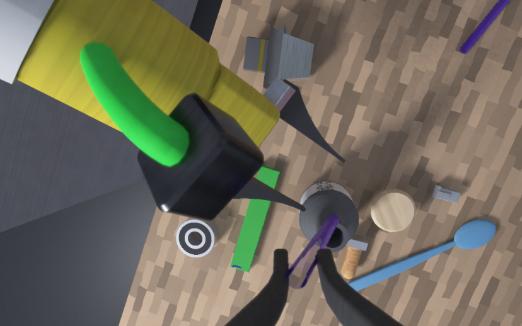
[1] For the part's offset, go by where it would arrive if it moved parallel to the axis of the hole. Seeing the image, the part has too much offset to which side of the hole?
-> The right
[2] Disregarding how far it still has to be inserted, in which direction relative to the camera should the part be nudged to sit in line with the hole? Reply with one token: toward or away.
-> away
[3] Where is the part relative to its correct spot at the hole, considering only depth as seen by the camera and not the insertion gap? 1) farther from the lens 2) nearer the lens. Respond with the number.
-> 2
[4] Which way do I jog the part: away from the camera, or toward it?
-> away
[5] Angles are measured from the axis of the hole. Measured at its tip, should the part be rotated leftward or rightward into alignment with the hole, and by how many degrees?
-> Leftward, 8°
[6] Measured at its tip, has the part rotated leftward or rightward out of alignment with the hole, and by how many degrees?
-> Rightward, 8°
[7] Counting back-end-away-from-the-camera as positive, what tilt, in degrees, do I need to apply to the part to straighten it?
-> 9 degrees
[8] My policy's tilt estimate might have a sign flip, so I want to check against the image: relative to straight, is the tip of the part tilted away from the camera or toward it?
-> The tip is tilted away from the camera.
